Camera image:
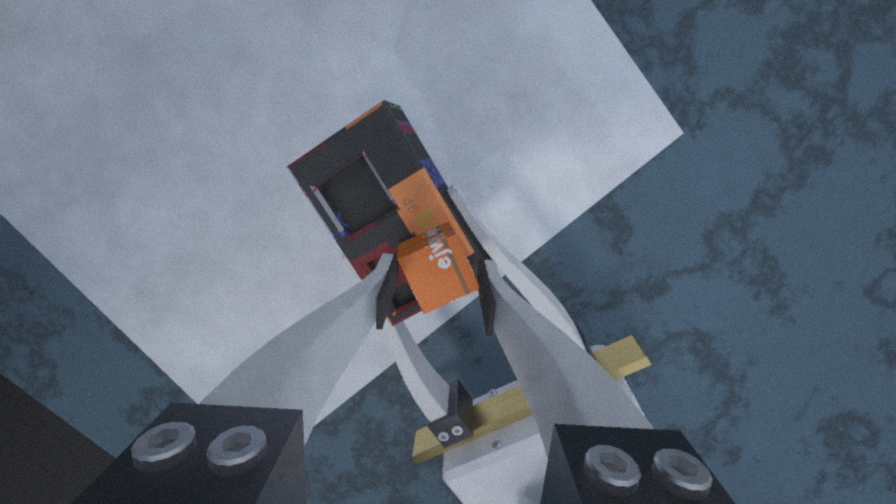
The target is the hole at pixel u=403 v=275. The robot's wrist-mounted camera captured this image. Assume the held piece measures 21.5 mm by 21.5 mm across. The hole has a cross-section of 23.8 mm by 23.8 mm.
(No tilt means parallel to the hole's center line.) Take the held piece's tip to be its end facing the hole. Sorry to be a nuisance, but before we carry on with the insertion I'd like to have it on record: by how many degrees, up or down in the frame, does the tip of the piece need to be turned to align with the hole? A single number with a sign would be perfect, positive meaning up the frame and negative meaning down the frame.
+2°

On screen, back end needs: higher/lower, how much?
Lower, 2°

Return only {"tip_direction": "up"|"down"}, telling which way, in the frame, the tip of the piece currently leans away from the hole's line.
{"tip_direction": "down"}

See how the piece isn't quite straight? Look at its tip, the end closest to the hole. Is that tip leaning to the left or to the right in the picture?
Left

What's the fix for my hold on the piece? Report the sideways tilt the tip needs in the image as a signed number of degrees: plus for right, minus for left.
12°

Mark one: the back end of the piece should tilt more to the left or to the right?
left

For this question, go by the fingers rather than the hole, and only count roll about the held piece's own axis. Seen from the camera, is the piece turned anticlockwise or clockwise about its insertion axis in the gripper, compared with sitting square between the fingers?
Anticlockwise

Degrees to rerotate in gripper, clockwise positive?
+28°

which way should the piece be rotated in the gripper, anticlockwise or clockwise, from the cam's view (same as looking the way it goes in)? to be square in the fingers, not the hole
clockwise

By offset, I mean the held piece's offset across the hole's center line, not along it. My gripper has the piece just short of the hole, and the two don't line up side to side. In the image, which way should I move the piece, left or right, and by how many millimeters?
Left, 13.5 mm

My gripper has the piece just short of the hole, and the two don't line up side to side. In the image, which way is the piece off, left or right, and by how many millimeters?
Right, 13.5 mm

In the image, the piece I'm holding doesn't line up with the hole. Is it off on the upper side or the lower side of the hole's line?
upper

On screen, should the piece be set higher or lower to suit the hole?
lower

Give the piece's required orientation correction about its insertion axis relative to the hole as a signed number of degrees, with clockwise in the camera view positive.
-7°

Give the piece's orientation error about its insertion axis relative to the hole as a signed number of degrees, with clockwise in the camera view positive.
7°

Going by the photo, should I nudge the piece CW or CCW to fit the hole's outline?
Nudge it 7° CCW.
